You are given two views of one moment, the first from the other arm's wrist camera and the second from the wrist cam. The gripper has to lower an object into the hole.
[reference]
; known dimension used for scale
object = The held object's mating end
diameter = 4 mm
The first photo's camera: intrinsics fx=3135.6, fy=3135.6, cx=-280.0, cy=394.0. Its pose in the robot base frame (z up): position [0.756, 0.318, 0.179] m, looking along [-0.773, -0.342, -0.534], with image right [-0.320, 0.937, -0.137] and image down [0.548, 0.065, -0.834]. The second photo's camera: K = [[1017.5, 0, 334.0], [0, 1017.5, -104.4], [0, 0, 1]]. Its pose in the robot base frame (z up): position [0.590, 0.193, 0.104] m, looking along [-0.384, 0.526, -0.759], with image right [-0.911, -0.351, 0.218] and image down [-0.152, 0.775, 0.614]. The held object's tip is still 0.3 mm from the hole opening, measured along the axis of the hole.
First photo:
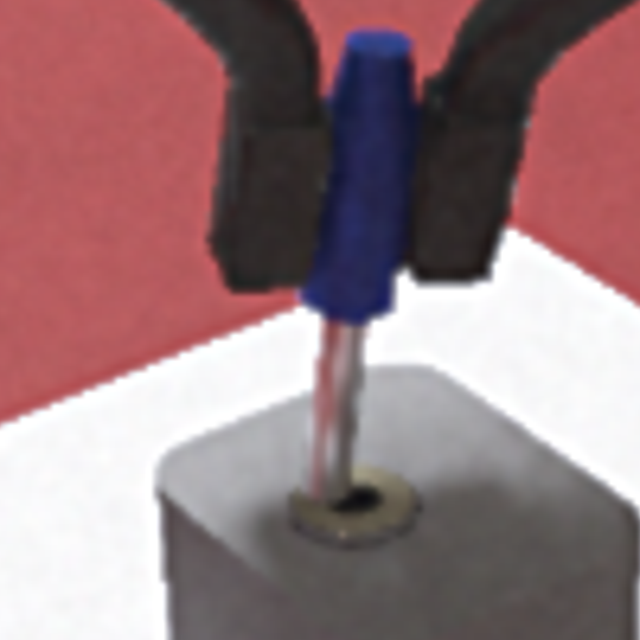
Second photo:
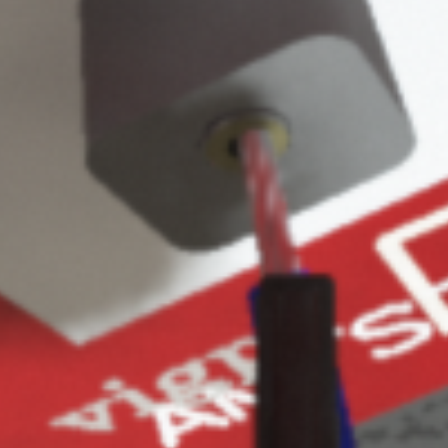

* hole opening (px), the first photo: [353, 498]
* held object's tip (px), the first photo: [324, 494]
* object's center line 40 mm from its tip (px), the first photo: [378, 43]
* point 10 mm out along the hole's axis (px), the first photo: [349, 395]
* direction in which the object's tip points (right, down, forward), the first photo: [0.00, 0.85, 0.53]
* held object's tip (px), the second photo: [253, 134]
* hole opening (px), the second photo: [247, 145]
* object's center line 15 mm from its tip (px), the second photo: [278, 260]
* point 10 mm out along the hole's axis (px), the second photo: [261, 220]
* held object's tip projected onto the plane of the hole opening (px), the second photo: [253, 132]
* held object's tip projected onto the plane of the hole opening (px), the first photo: [324, 497]
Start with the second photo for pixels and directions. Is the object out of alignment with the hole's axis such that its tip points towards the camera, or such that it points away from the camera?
towards
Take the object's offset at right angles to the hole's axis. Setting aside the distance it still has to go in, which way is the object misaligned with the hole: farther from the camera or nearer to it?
Nearer
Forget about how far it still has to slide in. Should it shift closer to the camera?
No
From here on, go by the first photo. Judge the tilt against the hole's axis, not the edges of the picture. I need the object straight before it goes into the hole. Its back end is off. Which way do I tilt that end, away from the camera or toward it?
Toward the camera.
